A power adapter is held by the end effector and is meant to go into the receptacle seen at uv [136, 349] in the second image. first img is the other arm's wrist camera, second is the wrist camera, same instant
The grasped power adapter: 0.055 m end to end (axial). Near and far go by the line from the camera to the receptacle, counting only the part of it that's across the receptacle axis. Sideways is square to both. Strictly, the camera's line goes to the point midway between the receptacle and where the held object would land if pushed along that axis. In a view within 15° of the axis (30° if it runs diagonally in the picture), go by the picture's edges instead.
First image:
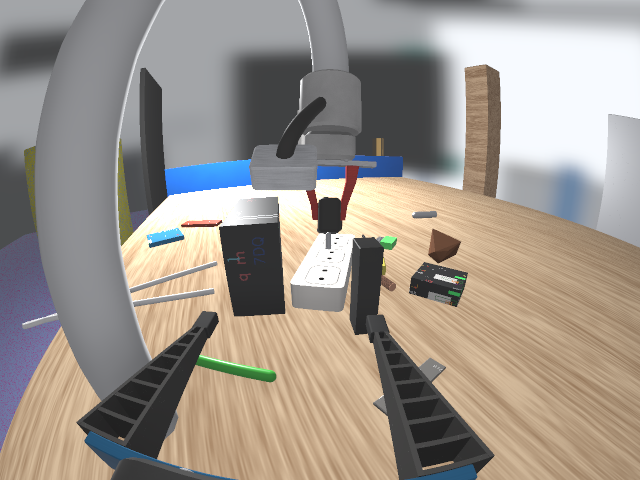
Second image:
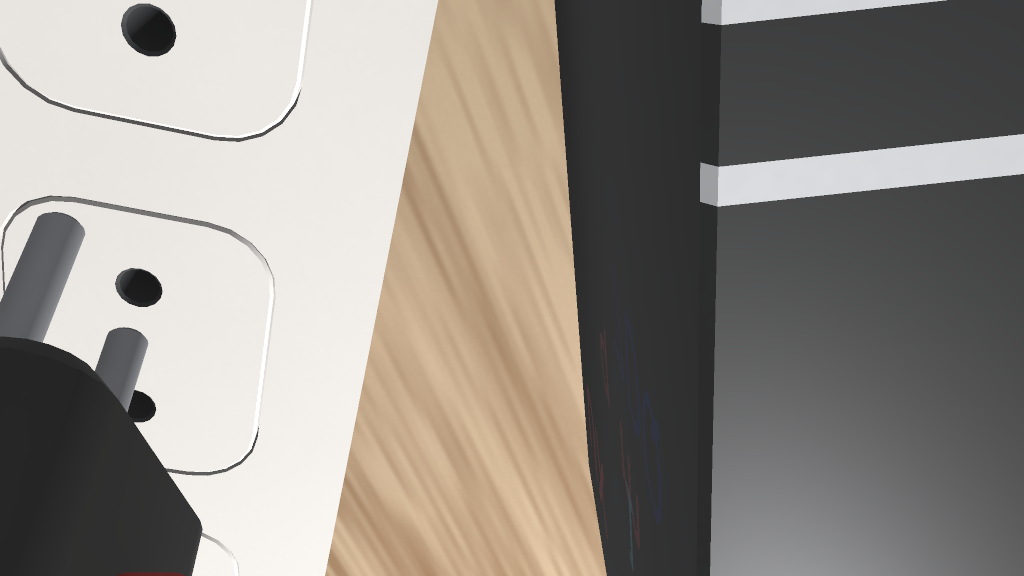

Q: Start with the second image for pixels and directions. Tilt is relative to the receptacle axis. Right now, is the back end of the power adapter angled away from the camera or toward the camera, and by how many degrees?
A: Away from the camera, 20 degrees
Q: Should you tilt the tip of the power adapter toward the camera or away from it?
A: away
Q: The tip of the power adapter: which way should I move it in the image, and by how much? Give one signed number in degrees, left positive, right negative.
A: -10°
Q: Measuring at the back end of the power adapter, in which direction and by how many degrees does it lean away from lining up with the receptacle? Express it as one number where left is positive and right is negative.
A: -10°
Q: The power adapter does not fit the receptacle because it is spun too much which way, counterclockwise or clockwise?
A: counterclockwise
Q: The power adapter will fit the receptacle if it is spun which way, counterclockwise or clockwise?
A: clockwise
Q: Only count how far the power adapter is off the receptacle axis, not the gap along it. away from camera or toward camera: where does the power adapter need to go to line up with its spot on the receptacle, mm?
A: away from camera, 18 mm
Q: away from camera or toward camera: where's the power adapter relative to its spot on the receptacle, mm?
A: toward camera, 18 mm
